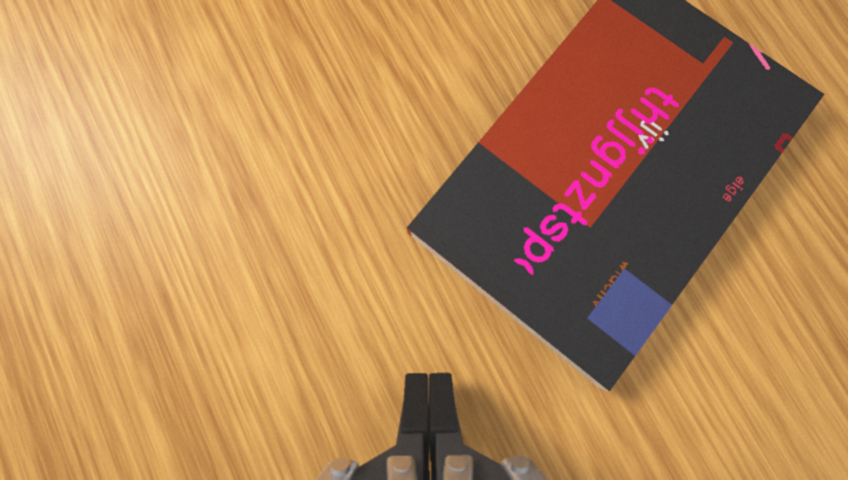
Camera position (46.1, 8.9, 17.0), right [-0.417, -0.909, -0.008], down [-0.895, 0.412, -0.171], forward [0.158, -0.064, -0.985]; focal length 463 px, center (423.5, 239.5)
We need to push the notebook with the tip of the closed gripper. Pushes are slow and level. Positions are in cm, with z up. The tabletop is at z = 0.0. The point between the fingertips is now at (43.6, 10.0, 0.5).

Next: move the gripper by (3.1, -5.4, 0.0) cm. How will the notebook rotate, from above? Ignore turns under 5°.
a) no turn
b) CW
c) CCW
a

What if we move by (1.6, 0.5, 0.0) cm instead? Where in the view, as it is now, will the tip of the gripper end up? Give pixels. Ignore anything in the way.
(396, 364)
